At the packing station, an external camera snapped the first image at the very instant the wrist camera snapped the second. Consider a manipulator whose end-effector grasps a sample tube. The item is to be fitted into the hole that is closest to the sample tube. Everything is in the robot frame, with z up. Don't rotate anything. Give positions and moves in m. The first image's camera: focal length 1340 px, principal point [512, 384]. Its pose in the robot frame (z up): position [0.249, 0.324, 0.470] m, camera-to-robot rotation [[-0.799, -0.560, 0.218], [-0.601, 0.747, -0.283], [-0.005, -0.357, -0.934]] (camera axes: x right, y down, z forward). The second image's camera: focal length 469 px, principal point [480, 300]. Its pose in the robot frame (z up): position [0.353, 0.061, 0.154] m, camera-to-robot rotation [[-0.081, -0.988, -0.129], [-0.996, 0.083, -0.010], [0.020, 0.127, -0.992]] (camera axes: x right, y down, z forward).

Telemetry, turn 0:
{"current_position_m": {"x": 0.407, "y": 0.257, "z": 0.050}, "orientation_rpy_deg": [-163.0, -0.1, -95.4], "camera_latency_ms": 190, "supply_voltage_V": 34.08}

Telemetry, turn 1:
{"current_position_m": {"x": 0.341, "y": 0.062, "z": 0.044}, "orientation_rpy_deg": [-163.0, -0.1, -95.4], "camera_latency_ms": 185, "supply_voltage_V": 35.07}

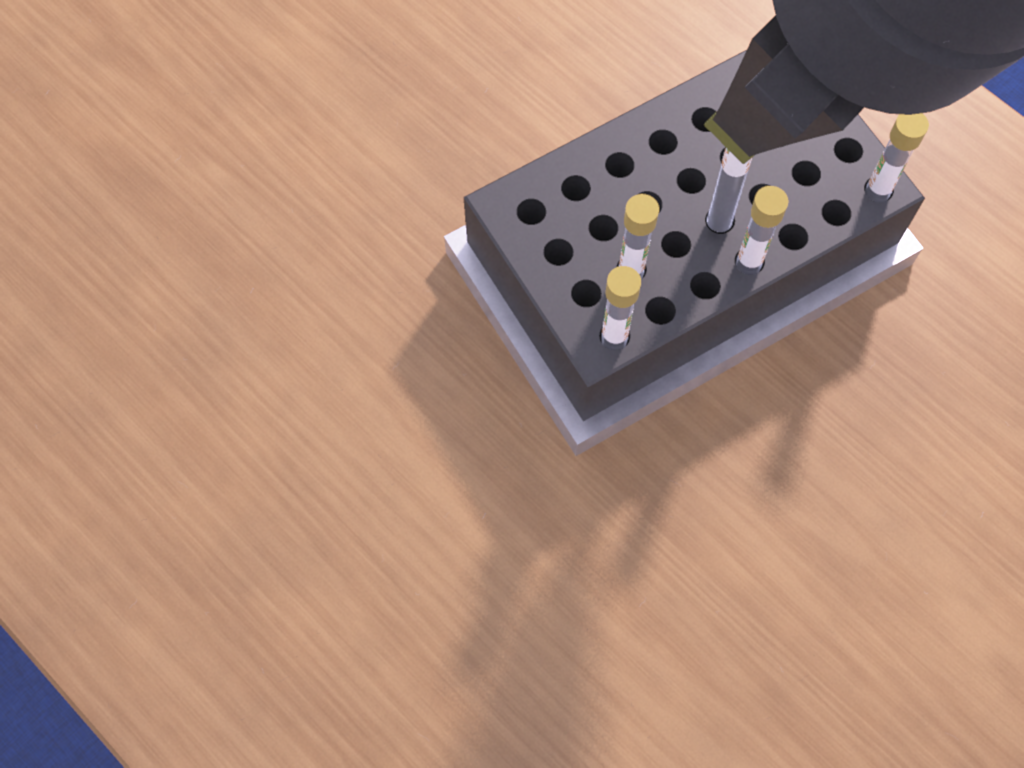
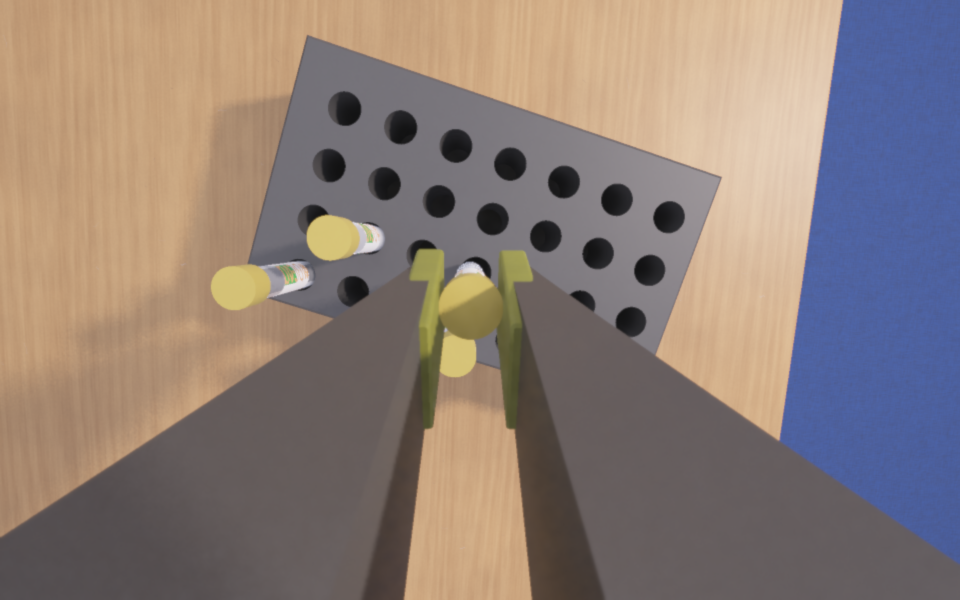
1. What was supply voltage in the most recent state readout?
35.07 V
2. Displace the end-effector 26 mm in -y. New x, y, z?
{"x": 0.341, "y": 0.036, "z": 0.044}
